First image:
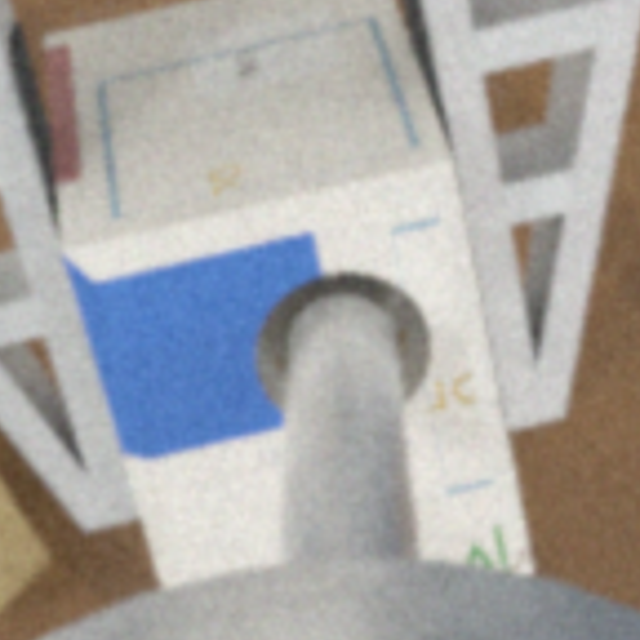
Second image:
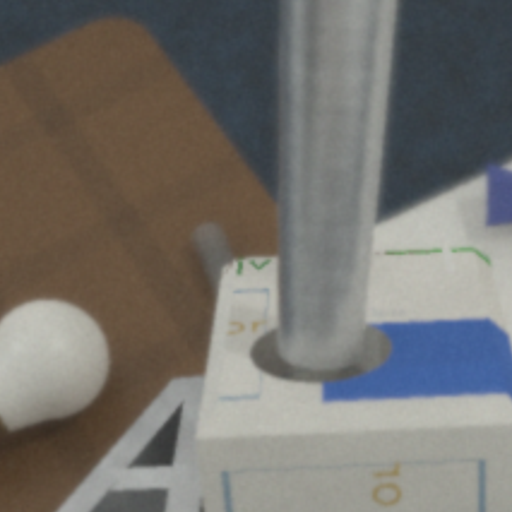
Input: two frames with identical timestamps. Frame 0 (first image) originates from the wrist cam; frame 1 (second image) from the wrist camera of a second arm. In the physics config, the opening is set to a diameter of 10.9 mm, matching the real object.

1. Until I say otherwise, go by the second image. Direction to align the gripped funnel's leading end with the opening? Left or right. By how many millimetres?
0.1 mm right

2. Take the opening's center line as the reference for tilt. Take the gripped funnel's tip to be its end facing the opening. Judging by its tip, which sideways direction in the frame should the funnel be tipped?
Right

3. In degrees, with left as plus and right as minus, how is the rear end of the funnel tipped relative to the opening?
-5.9°

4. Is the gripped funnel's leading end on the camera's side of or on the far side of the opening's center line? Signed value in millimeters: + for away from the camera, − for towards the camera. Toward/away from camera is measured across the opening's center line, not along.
-0.9

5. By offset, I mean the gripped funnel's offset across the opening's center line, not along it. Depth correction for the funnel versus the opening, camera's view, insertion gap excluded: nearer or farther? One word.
farther
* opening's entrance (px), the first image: x=343, y=353
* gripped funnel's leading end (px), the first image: x=342, y=343
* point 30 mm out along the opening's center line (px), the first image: x=412, y=621
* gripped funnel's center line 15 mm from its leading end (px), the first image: x=346, y=468
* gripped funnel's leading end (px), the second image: x=319, y=349
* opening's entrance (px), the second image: x=321, y=349
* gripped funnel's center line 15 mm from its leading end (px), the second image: x=329, y=162
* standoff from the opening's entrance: 0.4 mm
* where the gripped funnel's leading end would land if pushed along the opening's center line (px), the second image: x=320, y=354
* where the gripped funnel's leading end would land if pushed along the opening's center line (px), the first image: x=341, y=339

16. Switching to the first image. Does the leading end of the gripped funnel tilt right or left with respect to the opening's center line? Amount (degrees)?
5.9° right

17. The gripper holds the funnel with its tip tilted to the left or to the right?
The tip is tilted to the right.
